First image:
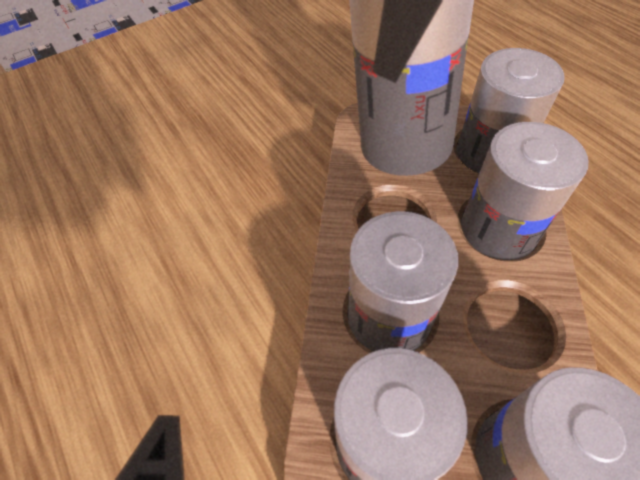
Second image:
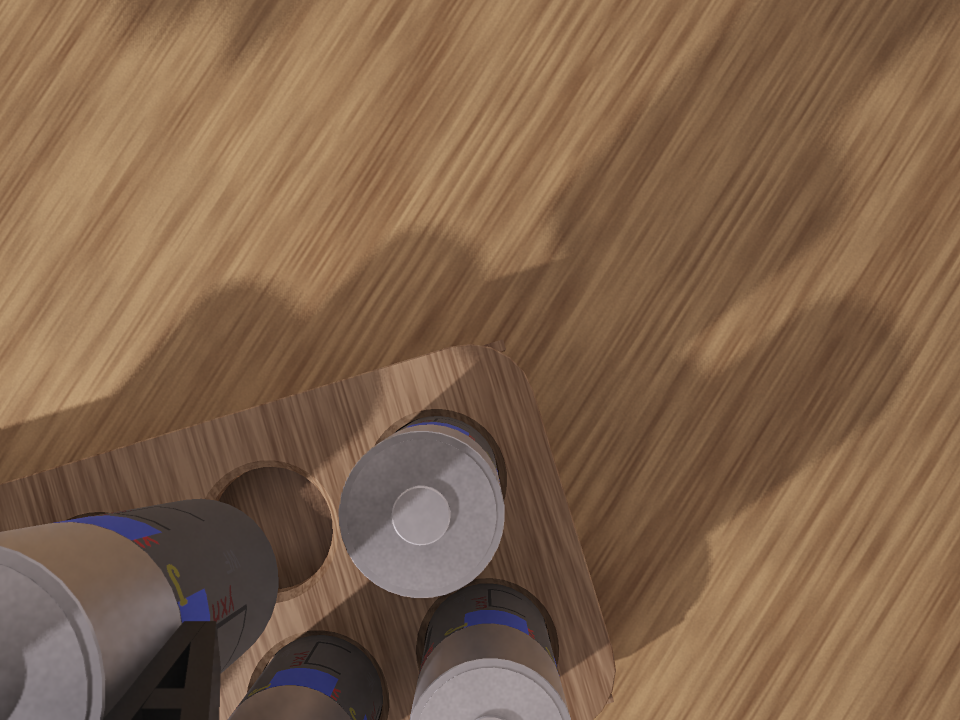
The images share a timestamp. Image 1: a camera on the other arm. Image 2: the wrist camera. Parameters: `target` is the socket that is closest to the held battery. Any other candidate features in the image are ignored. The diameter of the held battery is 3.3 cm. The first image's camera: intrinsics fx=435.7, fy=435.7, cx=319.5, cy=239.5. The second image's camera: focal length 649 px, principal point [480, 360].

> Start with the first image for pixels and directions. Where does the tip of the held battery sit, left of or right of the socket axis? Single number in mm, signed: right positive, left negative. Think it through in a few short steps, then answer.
Tip at [406, 143], socket at [394, 216]
Gap along the axis ≈ 44.7 mm
Pushed straight in, it lands at [394, 216]
Its miss has a component of 0.2 px left
Scale that way ≈ 2.24 px/mm
Offset = 0.2 / 2.24 = 0.1 mm
Final answer: -0.1
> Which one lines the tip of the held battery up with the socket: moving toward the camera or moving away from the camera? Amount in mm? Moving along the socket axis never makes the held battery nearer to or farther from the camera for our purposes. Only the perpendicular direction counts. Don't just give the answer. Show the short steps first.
The first image: tip at [406, 143], socket at [394, 216]
The second image: tip at [194, 584], socket at [267, 531]
Let g be the gap along the axis, d the offset away from the first image's camera, and s the offset to the right in the first image
s ≈ -0.1 mm
In the first image it looks 27.0 mm out along the axis: 0.6 g + 0.8 d = 27.0
In the second image it looks 16.2 mm out along the axis: 0.37 g - 0.85 d + 0.38 s = 16.2
Solving: g = 44.6 mm, d = 0.3 mm
Final answer: Toward, 0.3 mm
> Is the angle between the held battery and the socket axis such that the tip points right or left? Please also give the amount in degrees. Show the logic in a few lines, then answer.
Tip at [406, 143]
30 mm back along its center line: [408, 70]
If it were straight, that would be at [418, 72]
The difference has a component of 10.1 px left
At about 3.27 px/mm, that's 10.1 / 3.27 = 3.1 mm
Its tail end leans asin(3.1 / 30) = 6° that way, so its tip points right
Final answer: Right, 6 degrees
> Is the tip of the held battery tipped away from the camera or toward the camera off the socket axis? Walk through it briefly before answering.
If it were straight, the held battery would be seen about 46° from end-on
It's seen about 48° from end-on
Its tail end leans 48 - 46 = 2° away from the camera, so its tip points toward the camera
Final answer: Toward
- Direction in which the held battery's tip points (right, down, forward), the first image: [0.14, 0.58, 0.80]
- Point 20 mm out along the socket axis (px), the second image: [239, 551]
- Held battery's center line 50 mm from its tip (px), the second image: [16, 669]
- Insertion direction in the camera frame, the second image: [0.00, 0.03, 1.00]
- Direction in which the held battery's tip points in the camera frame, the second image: [-0.01, 0.14, 0.99]
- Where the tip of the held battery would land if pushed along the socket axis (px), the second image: [268, 531]
